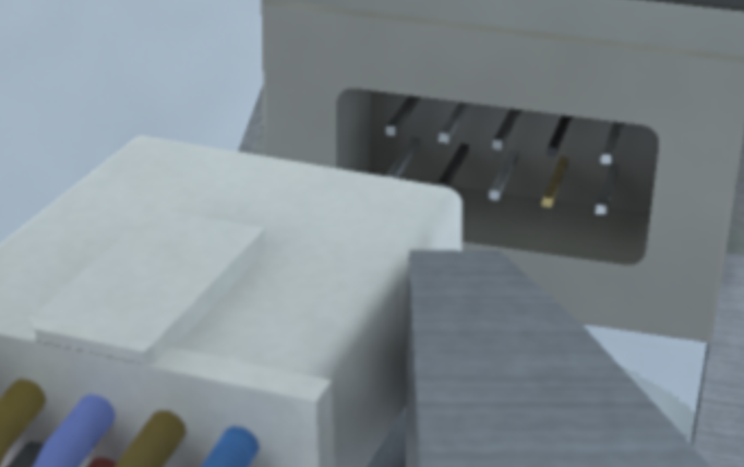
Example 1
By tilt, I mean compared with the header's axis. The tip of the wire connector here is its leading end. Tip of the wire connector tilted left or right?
Right

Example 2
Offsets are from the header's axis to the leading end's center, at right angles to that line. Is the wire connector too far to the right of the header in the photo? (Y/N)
N

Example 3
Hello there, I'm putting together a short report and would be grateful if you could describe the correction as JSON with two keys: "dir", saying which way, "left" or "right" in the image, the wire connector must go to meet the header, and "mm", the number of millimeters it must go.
{"dir": "right", "mm": 10.9}

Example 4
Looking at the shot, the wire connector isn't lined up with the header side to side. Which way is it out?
Left

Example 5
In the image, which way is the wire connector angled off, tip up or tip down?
Tip up

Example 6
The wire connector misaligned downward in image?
No
